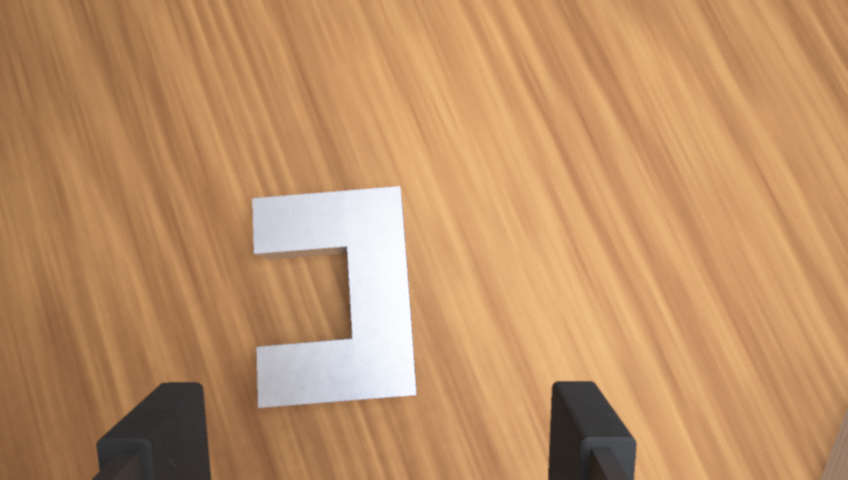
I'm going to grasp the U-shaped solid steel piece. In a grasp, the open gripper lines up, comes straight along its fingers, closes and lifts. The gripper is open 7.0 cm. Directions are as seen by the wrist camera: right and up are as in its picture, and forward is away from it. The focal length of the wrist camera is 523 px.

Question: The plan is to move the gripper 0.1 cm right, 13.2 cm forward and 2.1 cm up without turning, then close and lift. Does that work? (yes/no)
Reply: yes

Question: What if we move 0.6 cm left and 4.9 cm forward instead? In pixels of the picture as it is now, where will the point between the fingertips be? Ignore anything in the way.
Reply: (373, 375)

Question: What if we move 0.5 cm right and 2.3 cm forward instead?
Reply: (404, 402)

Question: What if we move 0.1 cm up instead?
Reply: (378, 433)
